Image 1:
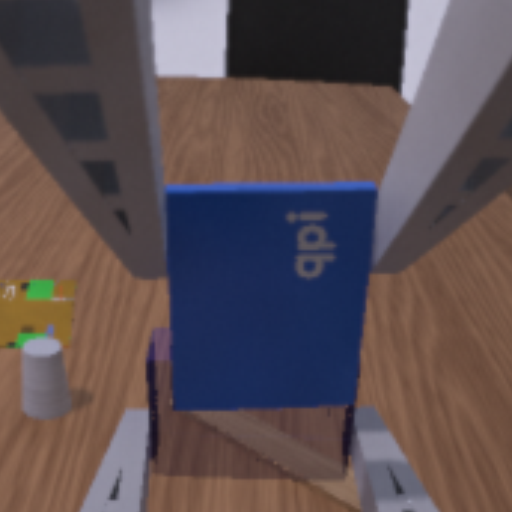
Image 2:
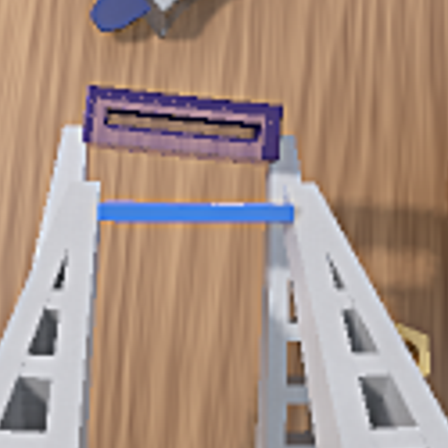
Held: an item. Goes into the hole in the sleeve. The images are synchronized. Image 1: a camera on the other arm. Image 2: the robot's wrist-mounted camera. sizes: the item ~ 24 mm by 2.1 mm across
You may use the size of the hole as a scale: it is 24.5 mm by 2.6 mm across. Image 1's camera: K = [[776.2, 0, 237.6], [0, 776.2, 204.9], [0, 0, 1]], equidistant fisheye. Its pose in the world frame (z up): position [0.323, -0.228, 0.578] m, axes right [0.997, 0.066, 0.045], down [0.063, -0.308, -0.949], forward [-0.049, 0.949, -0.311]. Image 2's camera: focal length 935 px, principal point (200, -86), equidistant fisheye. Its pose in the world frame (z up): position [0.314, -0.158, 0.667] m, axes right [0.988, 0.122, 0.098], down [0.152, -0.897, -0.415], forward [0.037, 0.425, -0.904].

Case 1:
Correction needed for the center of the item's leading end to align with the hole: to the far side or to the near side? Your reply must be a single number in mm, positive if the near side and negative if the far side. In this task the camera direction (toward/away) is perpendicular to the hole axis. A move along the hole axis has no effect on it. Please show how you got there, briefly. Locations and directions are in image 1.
Leading end at (264, 405), hole at (253, 346)
Gap along the axis ≈ 0.2 mm
Pushed straight in, it lands at (264, 405)
Its miss has a component of 59.0 px to the near side
Scale that way ≈ 4.41 px/mm
Offset = 59.0 / 4.41 = 13.4 mm
Final answer: -13.4
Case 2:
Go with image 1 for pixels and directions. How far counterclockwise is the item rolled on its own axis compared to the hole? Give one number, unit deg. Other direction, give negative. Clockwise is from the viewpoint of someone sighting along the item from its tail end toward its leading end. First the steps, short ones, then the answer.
Across its leading end, its midline runs from (174, 407) to (352, 401)
Matched to the hole, that would run from (174, 401) to (353, 406)
So it's rolled about 5° counterclockwise
Final answer: 5
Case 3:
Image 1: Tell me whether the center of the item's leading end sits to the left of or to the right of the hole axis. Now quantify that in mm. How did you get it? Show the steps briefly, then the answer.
Leading end at (264, 405), hole at (253, 346)
Gap along the axis ≈ 0.2 mm
Pushed straight in, it lands at (264, 405)
Its miss has a component of 12.8 px right
Scale that way ≈ 7.11 px/mm
Offset = 12.8 / 7.11 = 1.8 mm
Final answer: right, 1.8 mm
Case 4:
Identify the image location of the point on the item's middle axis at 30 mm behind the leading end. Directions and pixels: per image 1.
(271, 202)
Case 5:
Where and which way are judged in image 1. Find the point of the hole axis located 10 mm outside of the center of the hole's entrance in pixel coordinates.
(254, 289)
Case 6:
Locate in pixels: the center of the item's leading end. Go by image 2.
(185, 209)
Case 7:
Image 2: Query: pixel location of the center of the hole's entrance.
(183, 123)
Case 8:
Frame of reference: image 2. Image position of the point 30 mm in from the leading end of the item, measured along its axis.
(195, 213)
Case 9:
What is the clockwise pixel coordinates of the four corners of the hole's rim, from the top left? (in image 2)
(106, 107), (261, 123), (260, 139), (104, 123)
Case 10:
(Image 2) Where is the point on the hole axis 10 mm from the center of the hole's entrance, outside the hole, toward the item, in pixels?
(185, 119)
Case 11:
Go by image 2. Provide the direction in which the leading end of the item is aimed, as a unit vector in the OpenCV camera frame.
[-0.06, 0.29, 0.95]
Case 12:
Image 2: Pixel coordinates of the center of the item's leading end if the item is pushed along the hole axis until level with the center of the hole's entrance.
(185, 209)
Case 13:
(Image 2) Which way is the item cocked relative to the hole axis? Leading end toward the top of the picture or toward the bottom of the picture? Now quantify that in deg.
0 deg
